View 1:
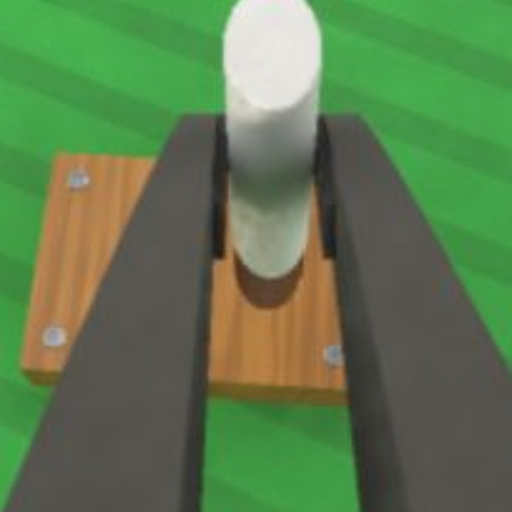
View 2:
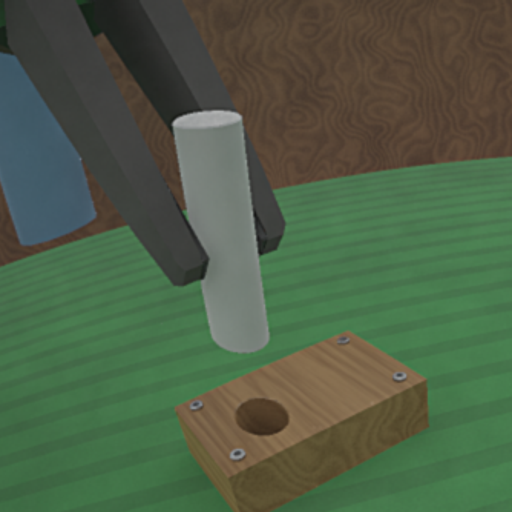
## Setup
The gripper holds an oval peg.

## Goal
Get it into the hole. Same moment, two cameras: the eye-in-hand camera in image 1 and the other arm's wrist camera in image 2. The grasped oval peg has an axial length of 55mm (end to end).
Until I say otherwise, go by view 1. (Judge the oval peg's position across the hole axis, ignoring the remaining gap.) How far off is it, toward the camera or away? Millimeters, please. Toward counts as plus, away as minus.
+1.6 mm

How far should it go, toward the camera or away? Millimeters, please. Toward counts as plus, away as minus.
-1.6 mm

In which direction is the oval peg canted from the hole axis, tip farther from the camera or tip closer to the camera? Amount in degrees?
7 deg closer

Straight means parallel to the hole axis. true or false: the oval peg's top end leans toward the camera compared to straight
false

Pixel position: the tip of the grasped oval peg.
x=269, y=222

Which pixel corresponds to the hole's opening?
x=268, y=254

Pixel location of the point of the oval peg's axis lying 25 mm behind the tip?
x=271, y=152

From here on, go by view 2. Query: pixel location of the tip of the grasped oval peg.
x=239, y=334

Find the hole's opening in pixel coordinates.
x=261, y=415

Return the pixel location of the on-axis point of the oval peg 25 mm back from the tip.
x=224, y=245

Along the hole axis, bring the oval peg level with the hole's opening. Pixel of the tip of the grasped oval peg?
x=258, y=412

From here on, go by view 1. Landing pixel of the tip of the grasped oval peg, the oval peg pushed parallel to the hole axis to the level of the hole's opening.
x=268, y=263

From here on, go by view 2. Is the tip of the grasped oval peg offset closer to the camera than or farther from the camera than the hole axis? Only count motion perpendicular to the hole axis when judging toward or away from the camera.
Farther
